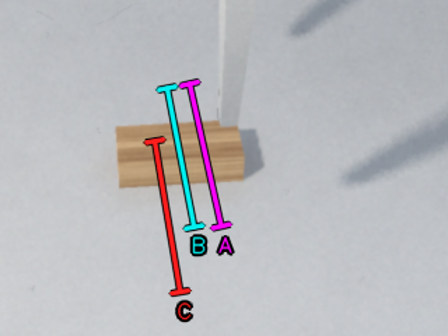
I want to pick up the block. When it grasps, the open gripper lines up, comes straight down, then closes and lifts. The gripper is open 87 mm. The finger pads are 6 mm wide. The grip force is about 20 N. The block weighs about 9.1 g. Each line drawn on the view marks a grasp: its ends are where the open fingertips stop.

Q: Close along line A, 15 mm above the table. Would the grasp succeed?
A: No.
